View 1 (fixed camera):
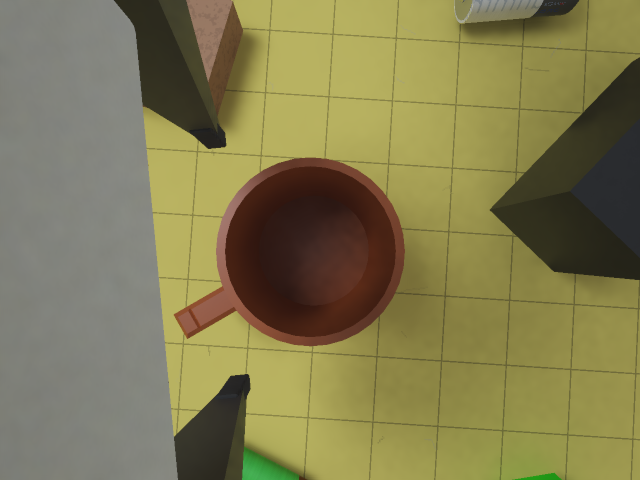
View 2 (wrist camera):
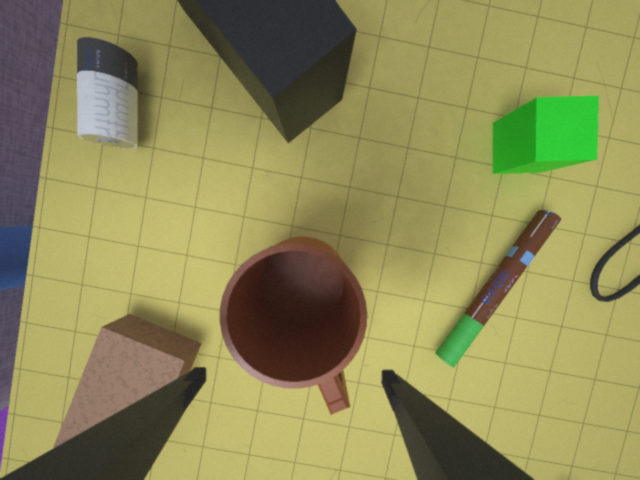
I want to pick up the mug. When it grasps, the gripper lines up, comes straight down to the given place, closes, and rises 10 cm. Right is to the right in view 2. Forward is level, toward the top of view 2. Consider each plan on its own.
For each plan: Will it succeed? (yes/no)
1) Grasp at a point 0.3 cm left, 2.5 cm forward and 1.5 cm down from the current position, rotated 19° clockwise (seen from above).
yes
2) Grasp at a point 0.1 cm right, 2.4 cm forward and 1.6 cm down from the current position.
yes
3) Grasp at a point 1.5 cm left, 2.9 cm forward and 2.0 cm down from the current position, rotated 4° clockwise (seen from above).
no
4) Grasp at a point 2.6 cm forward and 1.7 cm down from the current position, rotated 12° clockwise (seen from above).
yes
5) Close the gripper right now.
no
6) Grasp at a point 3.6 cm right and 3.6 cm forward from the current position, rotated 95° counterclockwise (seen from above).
no
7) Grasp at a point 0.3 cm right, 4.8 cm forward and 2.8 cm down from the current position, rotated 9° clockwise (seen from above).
yes
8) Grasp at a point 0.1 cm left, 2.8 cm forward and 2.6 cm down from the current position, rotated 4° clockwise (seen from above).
yes
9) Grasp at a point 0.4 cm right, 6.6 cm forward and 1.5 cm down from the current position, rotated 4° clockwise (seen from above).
no
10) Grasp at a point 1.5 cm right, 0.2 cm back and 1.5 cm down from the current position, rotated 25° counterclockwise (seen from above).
yes
